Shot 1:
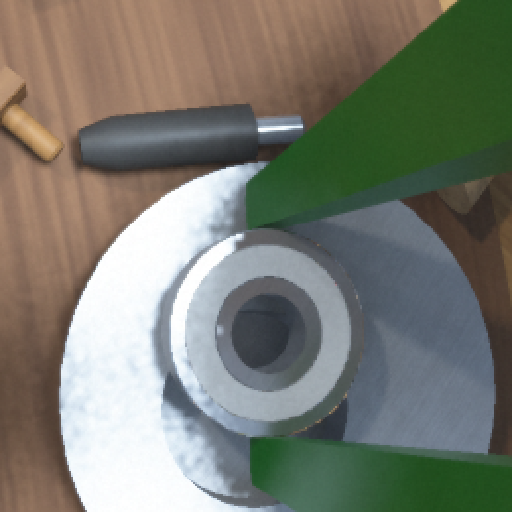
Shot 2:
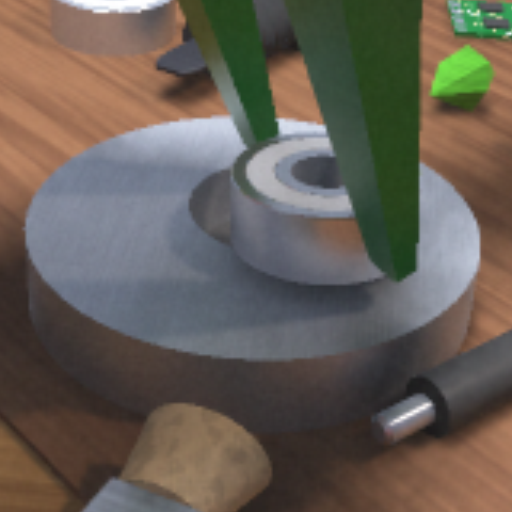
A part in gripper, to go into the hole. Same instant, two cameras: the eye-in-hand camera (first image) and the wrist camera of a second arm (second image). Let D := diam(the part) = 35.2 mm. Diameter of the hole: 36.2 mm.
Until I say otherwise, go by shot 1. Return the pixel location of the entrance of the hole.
(256, 409)
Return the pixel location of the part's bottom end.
(254, 331)
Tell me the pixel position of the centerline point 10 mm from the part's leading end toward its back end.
(265, 333)
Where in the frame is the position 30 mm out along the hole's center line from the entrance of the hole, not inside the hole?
(291, 421)
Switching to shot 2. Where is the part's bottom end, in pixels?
(323, 235)
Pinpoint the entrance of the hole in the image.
(281, 205)
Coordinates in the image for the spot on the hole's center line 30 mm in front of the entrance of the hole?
(290, 67)
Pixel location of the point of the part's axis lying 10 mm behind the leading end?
(325, 188)
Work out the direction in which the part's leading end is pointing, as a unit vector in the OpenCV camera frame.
[-0.07, 0.90, 0.44]
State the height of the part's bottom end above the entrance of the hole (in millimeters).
1.1
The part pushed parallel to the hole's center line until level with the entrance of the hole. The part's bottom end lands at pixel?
(322, 240)
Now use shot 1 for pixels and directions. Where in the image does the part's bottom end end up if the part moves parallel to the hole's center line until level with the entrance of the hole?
(253, 331)
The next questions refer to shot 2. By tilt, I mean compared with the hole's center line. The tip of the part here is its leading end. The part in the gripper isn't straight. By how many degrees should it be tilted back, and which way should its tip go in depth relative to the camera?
2°, tip away from the camera
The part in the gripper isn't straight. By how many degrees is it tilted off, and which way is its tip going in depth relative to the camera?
2°, tip toward the camera
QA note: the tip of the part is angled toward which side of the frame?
Right
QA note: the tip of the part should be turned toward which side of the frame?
Left
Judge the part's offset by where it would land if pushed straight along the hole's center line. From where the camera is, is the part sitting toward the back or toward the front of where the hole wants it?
front
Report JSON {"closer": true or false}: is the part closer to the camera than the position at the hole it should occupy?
{"closer": true}
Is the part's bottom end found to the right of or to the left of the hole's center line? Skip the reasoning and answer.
Right
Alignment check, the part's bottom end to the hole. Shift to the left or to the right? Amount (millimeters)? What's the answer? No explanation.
8.6 mm left
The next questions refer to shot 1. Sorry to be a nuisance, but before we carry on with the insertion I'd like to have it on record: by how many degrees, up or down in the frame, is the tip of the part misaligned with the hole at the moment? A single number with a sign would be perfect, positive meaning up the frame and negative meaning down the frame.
+3°
